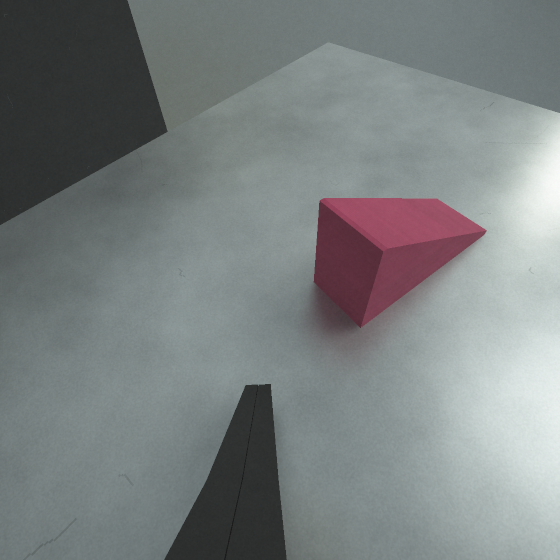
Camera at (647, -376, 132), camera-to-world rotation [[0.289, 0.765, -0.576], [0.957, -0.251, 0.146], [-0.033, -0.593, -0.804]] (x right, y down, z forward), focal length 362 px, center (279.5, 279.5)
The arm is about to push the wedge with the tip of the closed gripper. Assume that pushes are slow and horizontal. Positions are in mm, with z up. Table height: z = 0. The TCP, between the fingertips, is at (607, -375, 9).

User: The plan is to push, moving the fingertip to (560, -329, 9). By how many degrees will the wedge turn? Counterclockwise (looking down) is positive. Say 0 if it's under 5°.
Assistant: -13

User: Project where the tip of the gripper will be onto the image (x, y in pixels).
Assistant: (335, 267)
